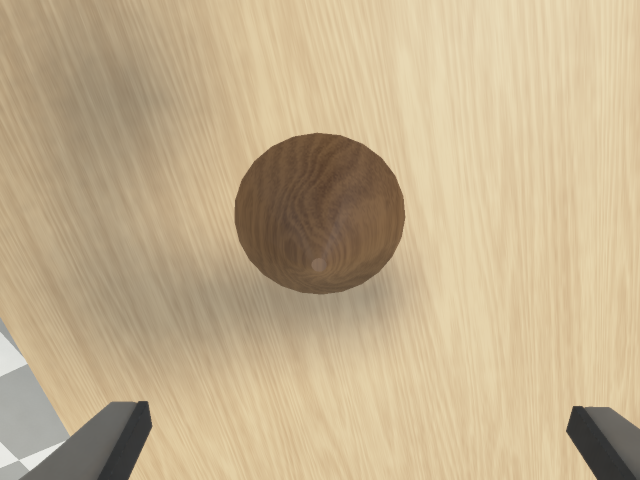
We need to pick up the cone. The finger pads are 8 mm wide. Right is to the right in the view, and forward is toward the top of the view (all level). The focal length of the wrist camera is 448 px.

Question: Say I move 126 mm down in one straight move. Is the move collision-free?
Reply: No
